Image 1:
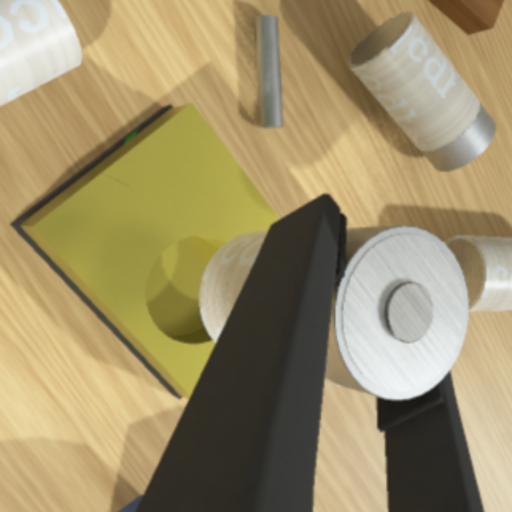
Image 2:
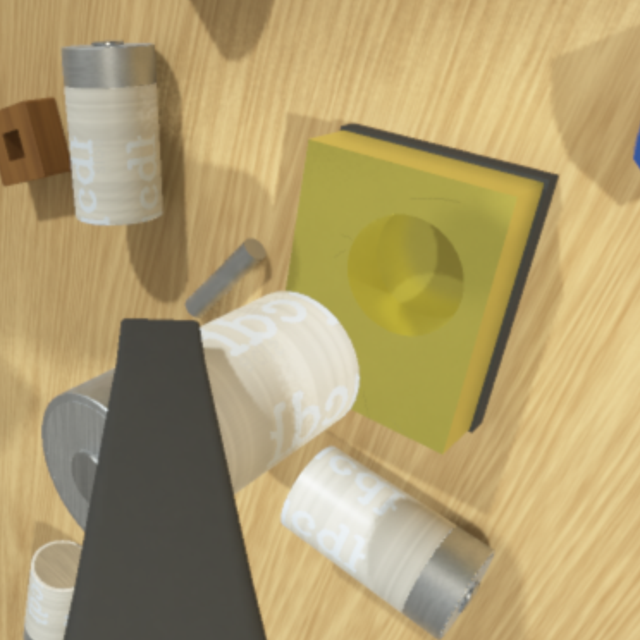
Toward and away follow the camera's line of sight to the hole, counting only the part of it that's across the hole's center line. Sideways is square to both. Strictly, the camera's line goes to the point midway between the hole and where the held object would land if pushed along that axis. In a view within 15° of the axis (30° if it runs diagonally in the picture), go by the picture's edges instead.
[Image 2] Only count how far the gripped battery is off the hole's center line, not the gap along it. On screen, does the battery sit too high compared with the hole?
No
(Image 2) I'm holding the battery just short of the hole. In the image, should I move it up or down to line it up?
up
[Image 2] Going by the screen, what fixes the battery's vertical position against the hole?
Bring it higher
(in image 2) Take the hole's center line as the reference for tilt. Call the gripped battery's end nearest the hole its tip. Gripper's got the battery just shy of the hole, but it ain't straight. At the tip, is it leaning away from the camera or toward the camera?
Toward
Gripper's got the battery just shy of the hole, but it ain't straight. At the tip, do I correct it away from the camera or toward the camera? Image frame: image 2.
Away
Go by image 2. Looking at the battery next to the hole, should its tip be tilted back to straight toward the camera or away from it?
Its tip should be tilted back away from the camera.
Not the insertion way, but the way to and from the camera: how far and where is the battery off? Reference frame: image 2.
4 mm too far from the camera
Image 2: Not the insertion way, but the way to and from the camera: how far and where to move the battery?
4 mm closer to the camera
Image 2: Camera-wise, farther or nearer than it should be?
Farther
